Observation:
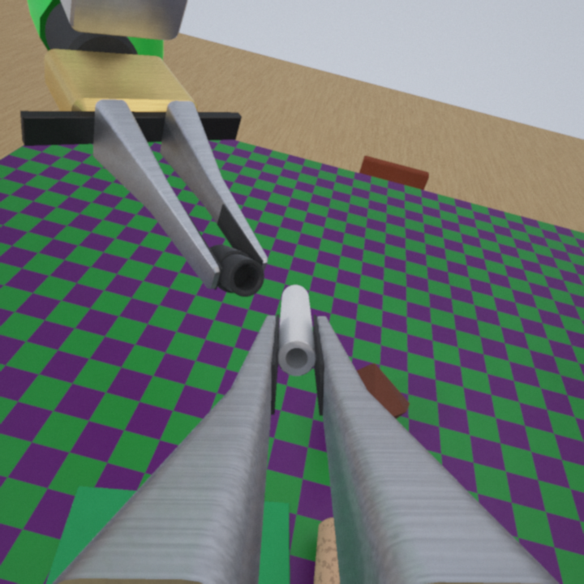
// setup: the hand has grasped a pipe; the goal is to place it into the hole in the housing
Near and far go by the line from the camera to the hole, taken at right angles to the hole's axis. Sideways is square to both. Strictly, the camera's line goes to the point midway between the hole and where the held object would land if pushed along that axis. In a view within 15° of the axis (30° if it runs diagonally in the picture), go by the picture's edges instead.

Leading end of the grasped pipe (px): (295, 297)
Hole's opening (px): (247, 278)
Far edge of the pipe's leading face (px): (306, 304)
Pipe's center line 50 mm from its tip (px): (296, 340)
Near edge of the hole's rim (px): (236, 272)
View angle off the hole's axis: 26°
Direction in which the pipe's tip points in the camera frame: [0.00, -0.23, 0.97]
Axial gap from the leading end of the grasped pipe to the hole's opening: 18.7 mm
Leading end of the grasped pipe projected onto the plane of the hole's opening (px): (274, 287)
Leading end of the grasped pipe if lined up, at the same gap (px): (267, 288)

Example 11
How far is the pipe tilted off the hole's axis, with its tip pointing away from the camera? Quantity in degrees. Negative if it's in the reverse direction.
25

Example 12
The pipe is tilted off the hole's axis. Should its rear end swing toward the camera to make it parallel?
No

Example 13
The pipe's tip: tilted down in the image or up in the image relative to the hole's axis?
Up

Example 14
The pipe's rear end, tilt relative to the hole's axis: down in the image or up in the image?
Down

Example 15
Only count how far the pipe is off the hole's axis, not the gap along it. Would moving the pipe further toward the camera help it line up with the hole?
Yes

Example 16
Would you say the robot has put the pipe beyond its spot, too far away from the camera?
Yes
